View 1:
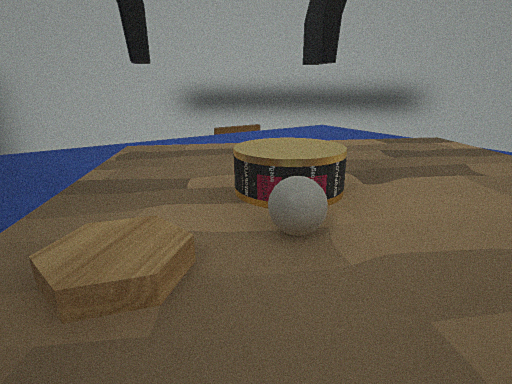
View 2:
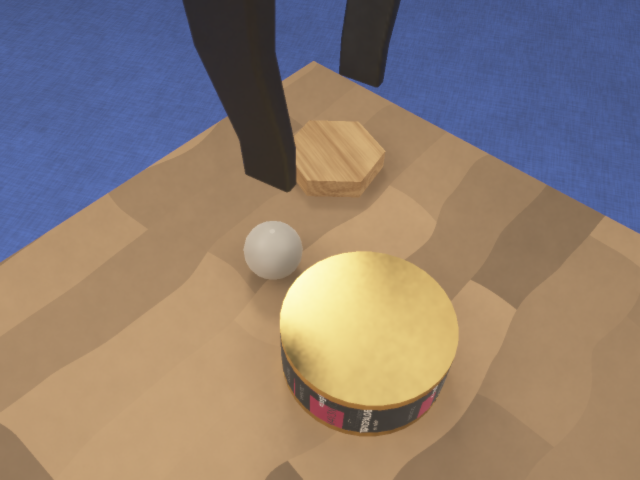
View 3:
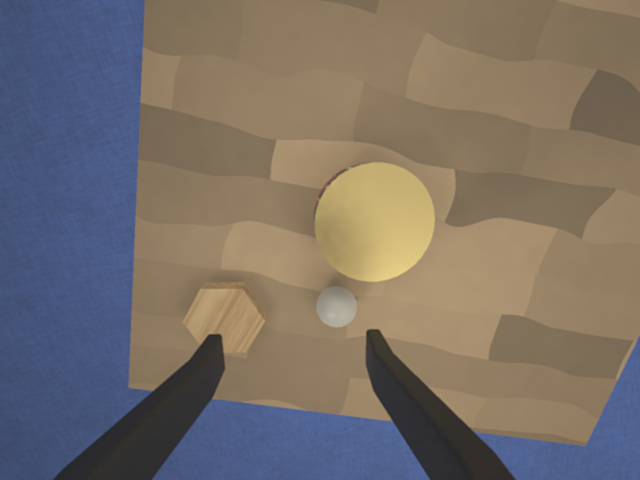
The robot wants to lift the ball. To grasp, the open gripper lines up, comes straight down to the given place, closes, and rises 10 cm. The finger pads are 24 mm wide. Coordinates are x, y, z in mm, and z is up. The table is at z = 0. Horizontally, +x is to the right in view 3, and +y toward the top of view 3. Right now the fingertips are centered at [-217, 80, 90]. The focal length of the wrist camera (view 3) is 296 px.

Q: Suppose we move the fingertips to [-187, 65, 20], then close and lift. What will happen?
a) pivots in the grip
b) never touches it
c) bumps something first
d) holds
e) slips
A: d

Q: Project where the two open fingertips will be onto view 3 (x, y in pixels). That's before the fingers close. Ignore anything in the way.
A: [286, 314] and [385, 312]
